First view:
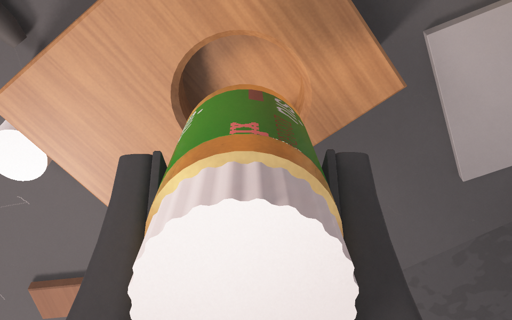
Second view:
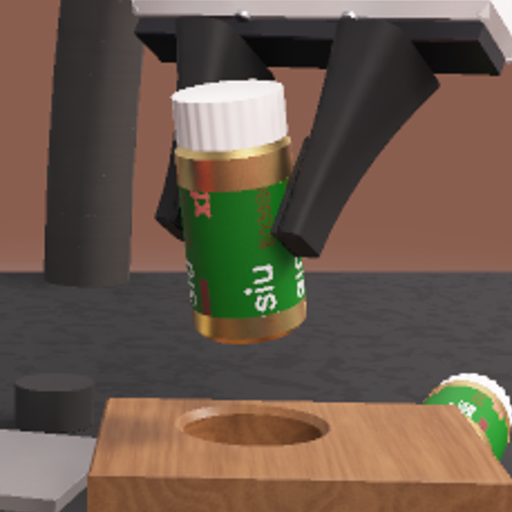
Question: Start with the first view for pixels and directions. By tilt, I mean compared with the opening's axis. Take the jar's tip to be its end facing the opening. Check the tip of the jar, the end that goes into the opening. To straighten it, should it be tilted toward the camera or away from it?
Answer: Toward the camera
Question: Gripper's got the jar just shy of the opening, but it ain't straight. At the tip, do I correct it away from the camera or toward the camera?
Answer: Toward
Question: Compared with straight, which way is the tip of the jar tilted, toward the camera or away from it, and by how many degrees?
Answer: Away from the camera, 11.7°
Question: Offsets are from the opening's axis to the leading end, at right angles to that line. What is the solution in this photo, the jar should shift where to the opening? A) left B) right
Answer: A
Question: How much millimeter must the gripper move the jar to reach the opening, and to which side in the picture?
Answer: 1.2 mm to the left
